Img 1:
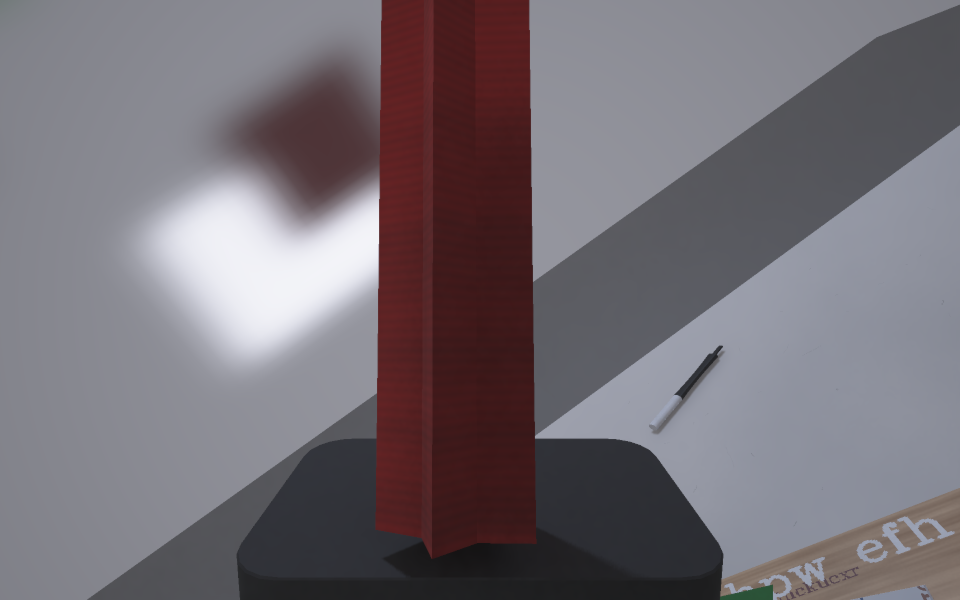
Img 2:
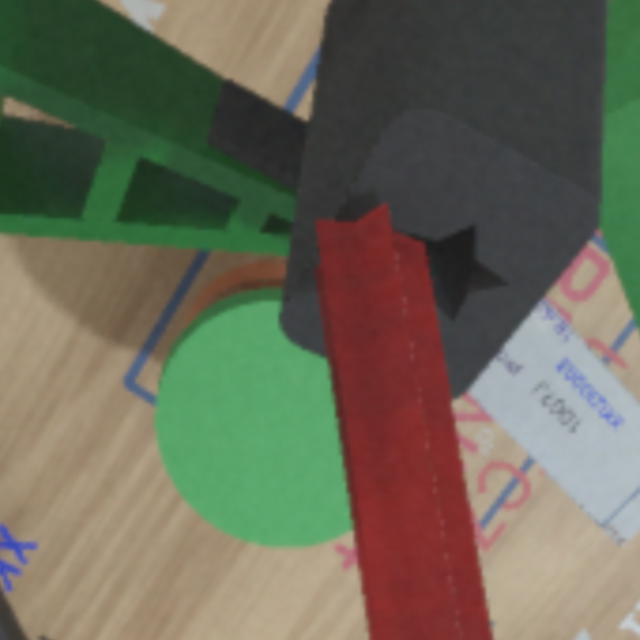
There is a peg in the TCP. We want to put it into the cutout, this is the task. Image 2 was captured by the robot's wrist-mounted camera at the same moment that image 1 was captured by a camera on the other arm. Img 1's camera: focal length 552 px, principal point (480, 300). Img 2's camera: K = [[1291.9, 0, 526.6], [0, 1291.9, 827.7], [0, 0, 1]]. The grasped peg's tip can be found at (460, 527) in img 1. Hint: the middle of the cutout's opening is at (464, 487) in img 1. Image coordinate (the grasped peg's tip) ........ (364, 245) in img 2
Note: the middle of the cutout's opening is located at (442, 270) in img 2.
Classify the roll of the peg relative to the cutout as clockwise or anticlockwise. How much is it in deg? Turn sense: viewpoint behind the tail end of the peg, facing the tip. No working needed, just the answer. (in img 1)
Anticlockwise, 3 degrees
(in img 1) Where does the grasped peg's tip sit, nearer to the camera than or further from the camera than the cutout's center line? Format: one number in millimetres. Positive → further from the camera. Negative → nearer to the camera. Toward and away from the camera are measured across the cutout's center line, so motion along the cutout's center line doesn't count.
-8
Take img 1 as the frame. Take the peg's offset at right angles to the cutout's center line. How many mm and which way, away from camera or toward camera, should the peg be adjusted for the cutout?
8 mm away from the camera.
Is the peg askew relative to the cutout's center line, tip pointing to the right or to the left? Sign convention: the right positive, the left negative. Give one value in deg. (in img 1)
0
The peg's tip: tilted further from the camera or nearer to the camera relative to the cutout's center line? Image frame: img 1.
Nearer
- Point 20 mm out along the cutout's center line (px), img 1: (463, 248)
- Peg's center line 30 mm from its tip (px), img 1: (460, 105)
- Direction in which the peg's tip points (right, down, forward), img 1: [0.00, 1.00, -0.08]
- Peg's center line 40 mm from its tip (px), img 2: (425, 627)
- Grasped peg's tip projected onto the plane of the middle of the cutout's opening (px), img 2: (365, 233)
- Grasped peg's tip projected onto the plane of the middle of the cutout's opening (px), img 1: (460, 547)
